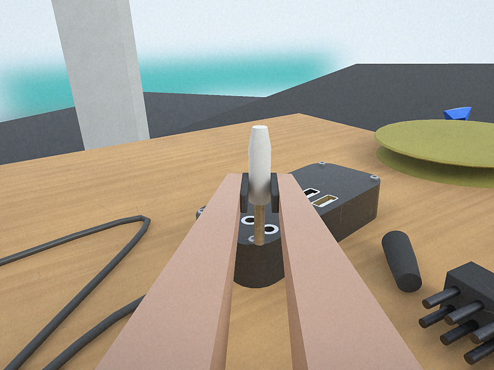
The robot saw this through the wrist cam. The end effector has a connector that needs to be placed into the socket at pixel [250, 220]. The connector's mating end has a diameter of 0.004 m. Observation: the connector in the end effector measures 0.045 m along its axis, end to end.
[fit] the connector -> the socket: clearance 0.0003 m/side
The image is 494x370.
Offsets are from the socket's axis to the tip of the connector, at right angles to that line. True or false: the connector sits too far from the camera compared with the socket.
False
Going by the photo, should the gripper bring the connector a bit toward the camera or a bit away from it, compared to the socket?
A bit away from the camera, 22 mm.
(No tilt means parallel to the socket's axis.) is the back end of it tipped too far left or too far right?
right
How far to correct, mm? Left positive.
3 mm
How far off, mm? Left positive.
-3 mm
